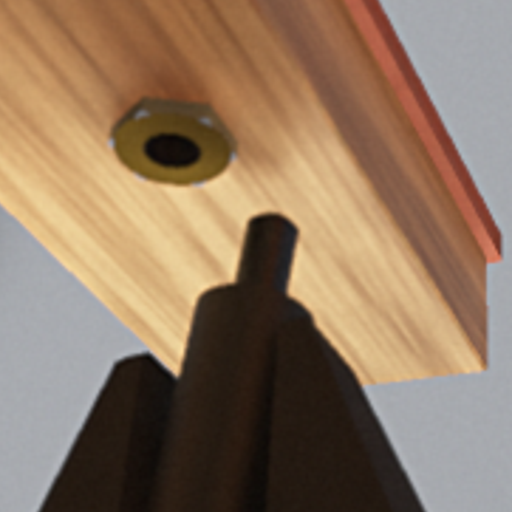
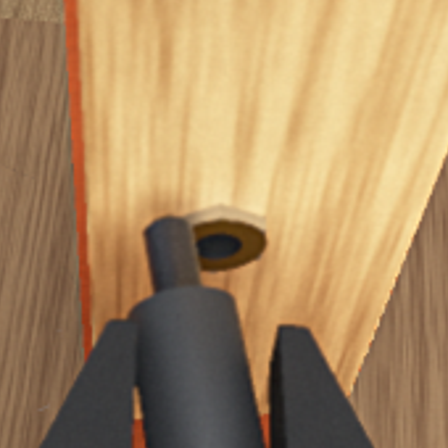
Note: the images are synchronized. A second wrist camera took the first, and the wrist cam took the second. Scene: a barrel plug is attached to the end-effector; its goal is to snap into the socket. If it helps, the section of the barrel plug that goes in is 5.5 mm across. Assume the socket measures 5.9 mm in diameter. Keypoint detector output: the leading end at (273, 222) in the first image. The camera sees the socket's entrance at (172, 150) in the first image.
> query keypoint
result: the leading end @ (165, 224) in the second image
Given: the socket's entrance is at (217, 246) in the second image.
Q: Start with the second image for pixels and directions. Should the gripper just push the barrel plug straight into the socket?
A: No. Swing the barrel plug's back end 5° to the left and 2° nearer to the camera, pivoting on its leading end. Move the barrel plug 5.7 mm to the right and 11.0 mm further from the camera. Then push it straight in.
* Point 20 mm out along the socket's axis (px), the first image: (146, 325)
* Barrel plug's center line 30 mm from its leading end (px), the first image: (217, 497)
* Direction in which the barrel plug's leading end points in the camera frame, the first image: [0.21, -0.84, 0.49]
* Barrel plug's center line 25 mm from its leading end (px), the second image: (203, 436)
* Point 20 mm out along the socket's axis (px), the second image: (232, 400)
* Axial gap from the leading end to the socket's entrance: 3.3 mm
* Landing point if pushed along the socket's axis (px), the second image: (164, 199)
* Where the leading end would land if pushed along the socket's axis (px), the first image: (276, 195)

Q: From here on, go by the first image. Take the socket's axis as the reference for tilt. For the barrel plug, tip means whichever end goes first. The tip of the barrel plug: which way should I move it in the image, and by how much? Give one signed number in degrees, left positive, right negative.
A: 5°

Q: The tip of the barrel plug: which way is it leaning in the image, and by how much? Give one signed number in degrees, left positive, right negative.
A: -5°
